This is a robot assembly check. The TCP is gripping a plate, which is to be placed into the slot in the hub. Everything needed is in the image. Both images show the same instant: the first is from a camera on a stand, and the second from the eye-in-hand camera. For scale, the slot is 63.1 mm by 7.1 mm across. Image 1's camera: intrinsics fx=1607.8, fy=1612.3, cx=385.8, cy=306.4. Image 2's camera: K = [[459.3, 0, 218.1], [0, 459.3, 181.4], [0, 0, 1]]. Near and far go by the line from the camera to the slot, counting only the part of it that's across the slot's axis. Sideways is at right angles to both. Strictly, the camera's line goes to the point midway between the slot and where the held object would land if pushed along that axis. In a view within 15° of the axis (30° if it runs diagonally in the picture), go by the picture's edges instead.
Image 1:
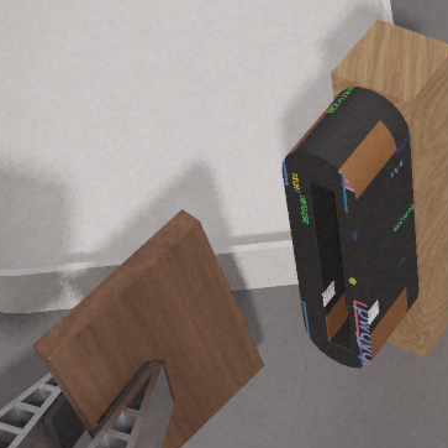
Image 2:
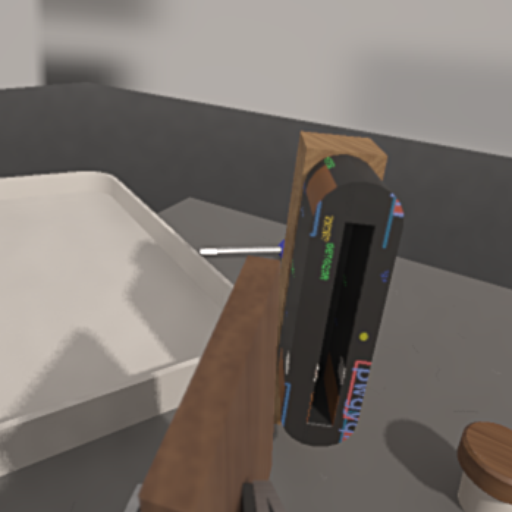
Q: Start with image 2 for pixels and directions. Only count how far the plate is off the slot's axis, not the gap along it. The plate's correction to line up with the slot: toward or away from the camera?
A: Away
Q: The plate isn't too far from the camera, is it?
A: No, it isn't.
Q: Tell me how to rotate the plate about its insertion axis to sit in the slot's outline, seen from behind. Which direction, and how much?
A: Clockwise, 4.9 degrees
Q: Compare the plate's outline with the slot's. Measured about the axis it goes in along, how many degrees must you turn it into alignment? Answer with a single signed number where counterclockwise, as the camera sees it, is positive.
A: -4.9 degrees
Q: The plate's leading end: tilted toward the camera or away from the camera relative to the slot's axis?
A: toward
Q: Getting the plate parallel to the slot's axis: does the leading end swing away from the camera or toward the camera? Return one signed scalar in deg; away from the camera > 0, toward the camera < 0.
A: +4.3
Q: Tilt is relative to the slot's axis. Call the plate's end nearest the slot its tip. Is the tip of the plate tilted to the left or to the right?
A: The tip is tilted to the right.
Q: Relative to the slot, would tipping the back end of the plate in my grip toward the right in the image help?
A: Yes
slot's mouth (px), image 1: [331, 271]
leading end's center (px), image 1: [225, 291]
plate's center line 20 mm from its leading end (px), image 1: [170, 343]
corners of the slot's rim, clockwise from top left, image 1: [309, 182], [333, 192], [351, 351], [329, 341]
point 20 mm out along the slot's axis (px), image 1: [289, 324]
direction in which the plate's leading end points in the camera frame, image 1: [0.67, -0.66, 0.34]
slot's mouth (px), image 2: [338, 332]
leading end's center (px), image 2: [261, 372]
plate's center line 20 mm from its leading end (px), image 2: [238, 451]
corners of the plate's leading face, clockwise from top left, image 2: [248, 254], [280, 259], [272, 465], [246, 458]
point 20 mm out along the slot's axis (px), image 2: [352, 388]
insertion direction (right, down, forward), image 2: [0.09, -0.31, 0.95]
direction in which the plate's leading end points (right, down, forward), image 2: [0.30, -0.40, 0.86]
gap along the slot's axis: 18.9 mm
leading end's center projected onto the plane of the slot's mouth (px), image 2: [261, 322]
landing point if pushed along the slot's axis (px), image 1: [265, 243]
